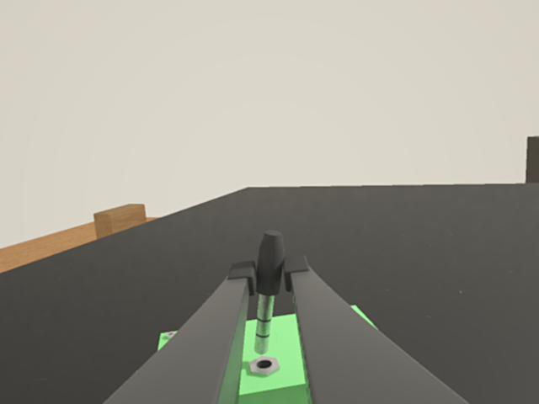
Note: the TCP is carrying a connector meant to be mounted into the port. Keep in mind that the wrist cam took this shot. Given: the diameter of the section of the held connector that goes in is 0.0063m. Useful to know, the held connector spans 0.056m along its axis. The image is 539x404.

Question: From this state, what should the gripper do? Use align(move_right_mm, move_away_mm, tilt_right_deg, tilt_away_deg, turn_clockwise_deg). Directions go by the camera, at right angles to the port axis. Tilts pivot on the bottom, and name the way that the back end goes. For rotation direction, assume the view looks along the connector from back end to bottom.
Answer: align(1.1, -4.4, -9, 4, 0)
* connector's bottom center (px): (260, 351)
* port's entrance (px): (264, 364)
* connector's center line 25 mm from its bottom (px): (266, 300)
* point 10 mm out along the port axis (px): (262, 343)
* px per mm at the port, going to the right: 2.3
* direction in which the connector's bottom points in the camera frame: [-0.10, 0.97, 0.23]
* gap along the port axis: 3 mm
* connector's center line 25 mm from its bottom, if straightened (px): (256, 299)
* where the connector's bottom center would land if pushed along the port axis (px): (261, 358)
